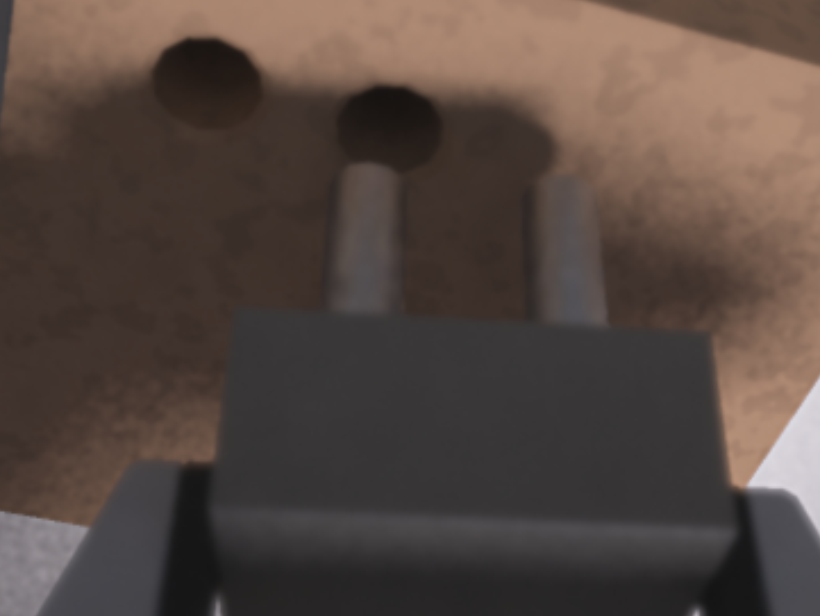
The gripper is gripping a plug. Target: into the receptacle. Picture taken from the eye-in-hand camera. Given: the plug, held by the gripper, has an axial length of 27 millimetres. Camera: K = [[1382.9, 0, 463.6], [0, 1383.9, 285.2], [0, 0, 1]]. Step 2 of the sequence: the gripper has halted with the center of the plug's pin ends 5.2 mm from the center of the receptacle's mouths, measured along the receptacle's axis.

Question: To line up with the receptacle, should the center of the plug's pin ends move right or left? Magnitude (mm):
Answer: Left, 11 mm
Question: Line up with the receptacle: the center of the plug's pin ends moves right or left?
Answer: Left
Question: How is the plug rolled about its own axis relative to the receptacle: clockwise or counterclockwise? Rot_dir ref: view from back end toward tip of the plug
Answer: Counterclockwise
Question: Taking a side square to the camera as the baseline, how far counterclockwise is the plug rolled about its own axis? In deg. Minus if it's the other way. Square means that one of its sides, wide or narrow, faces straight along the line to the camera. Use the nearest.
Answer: -5
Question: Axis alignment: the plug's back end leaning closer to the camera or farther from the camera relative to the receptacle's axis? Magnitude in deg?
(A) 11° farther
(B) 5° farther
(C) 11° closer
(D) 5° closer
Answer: A
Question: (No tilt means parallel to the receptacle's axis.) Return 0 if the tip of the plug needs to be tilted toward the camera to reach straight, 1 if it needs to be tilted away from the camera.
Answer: 1
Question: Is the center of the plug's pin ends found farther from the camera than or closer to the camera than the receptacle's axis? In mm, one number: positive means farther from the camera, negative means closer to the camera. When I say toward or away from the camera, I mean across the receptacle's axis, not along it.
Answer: 2
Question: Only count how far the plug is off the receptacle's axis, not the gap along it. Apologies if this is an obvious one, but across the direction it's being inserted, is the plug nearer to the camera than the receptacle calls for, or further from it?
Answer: further
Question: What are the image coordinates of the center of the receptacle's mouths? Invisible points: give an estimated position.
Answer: x=298, y=114
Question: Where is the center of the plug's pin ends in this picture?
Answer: x=464, y=194
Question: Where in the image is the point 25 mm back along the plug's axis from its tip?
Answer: x=464, y=558
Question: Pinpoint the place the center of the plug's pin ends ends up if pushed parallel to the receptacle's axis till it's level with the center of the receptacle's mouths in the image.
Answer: x=463, y=146
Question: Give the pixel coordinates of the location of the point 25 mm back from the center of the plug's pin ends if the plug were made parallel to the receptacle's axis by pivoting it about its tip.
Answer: x=470, y=505
